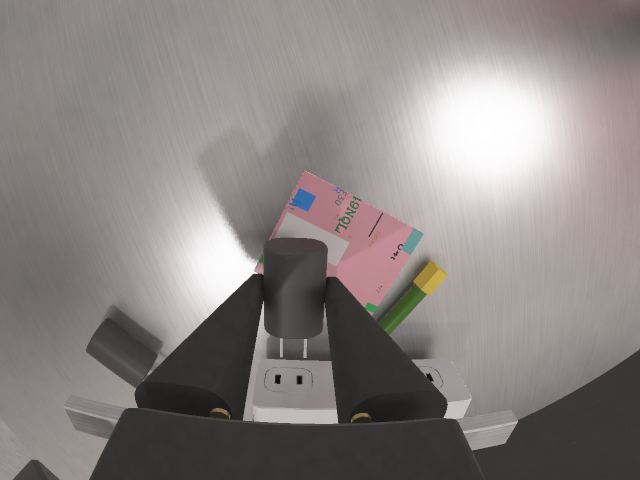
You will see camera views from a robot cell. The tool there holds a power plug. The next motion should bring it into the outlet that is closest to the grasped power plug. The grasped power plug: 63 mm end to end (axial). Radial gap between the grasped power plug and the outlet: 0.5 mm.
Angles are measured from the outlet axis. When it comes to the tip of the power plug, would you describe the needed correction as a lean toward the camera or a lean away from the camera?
Away
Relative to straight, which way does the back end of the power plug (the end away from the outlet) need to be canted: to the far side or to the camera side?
Camera side
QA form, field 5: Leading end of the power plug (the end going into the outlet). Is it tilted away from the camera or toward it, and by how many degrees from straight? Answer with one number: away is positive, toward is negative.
-3°
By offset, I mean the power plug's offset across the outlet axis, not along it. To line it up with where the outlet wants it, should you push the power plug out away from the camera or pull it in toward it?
Push out
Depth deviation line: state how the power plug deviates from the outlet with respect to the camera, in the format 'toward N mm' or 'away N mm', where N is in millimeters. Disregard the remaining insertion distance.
toward 2.0 mm
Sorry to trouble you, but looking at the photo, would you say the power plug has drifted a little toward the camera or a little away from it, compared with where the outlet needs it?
toward
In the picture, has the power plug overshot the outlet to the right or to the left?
It has overshot to the right.
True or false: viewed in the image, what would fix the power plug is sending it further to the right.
False
